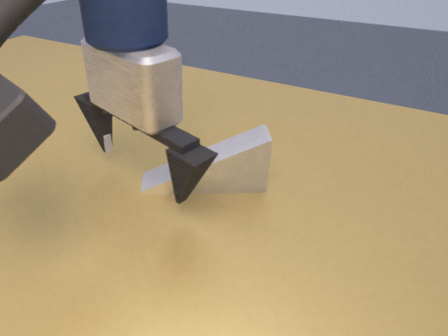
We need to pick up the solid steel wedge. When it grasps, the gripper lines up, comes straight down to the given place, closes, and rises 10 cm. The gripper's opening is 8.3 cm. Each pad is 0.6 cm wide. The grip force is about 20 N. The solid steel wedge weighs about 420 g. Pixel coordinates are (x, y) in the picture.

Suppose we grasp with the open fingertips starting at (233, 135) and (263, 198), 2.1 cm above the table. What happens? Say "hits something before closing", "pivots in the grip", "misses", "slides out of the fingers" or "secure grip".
secure grip
